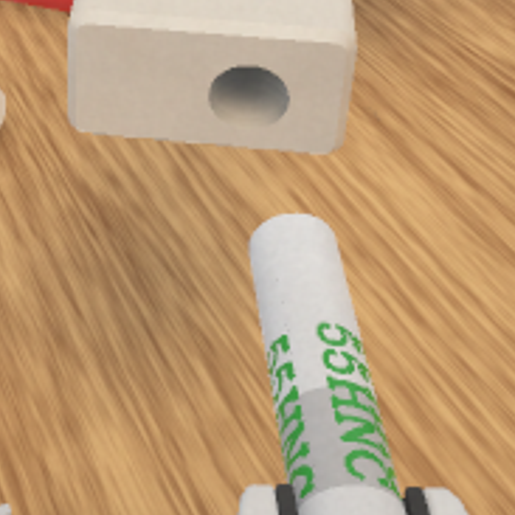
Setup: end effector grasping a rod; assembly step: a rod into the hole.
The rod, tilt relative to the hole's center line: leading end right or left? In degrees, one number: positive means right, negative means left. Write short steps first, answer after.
Leading end at [291, 242]
30 mm back along its center line: [336, 456]
If it were straight, that would be at [296, 460]
The difference has a component of 40.0 px right
At about 10.54 px/mm, that's 40.0 / 10.54 = 3.8 mm
Its tail end leans asin(3.8 / 30) = 7° that way, so its leading end points left
So: -7

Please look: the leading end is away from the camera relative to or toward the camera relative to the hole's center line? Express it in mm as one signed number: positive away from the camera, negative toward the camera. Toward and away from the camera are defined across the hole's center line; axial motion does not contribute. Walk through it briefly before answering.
Leading end at [291, 242], hole at [248, 98]
Gap along the axis ≈ 26.9 mm
Pushed straight in, it lands at [288, 101]
Its miss has a component of 3.0 px away from the camera
Scale that way ≈ 5.84 px/mm
Offset = 3.0 / 5.84 = 0.5 mm
So: +0.5

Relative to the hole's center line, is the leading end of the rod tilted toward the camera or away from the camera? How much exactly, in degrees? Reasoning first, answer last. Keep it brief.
If it were straight, the rod would be seen about 44° from end-on
It's seen about 43° from end-on
Its tail end leans 44 - 43 = 1° toward the camera, so its leading end points away from the camera
So: 1° away
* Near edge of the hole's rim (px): [248, 65]
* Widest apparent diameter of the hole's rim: 81 px
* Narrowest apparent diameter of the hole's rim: 63 px
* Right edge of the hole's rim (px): [289, 99]
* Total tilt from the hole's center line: 7°
